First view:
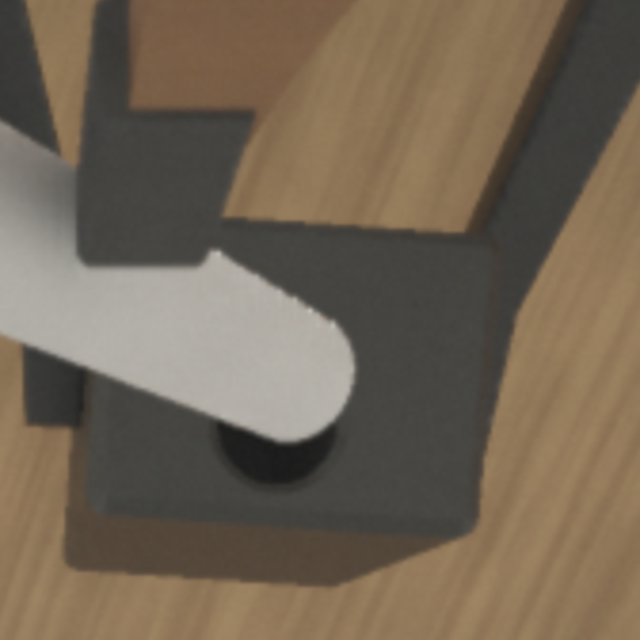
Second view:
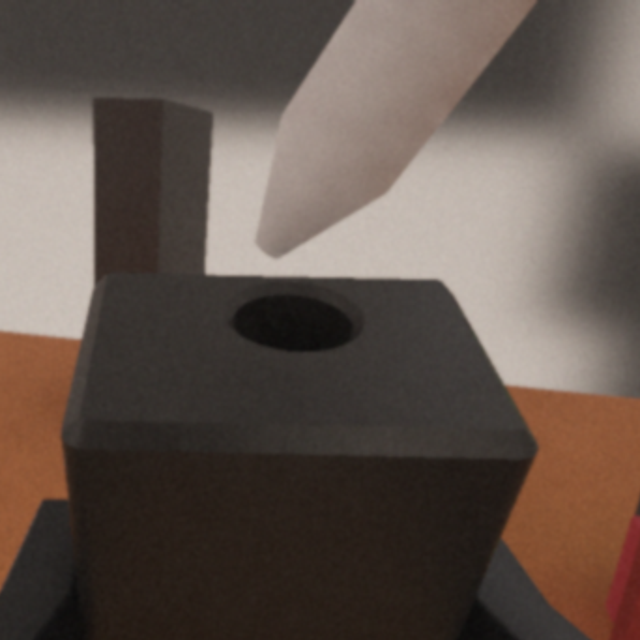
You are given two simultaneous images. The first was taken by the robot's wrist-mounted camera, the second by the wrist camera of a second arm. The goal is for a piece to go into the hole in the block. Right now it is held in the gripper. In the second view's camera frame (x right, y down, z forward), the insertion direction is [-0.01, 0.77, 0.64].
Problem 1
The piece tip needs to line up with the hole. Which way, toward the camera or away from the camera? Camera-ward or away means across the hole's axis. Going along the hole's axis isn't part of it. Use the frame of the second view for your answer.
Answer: away
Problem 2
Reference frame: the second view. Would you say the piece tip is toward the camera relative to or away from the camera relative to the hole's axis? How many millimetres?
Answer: toward, 2 mm
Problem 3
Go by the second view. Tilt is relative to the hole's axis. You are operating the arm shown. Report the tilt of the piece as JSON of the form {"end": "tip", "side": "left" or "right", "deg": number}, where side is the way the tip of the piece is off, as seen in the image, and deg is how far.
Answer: {"end": "tip", "side": "left", "deg": 30}
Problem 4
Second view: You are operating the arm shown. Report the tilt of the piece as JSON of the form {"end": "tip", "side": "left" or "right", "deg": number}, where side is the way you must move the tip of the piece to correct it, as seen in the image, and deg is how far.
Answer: {"end": "tip", "side": "right", "deg": 30}
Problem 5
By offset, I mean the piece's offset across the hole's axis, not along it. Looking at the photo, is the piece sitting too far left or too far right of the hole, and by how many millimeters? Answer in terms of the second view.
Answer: Too far left, 4 mm
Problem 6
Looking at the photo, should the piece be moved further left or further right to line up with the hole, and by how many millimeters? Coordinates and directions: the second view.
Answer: Further right, 4 mm
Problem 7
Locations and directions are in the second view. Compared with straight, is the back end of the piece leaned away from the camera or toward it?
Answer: Away from the camera
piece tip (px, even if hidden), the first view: (330, 394)
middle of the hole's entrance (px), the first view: (279, 421)
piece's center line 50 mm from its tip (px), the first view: (141, 302)
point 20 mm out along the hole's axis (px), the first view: (310, 388)
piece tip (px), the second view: (266, 249)
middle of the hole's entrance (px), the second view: (293, 314)
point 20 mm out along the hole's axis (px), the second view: (315, 144)
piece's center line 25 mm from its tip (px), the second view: (421, 32)
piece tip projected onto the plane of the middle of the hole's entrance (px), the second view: (259, 320)
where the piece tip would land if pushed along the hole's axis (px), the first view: (315, 409)
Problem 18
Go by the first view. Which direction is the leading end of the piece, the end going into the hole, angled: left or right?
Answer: right
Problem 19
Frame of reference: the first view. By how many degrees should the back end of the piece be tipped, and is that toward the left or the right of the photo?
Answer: 30°, toward the right.
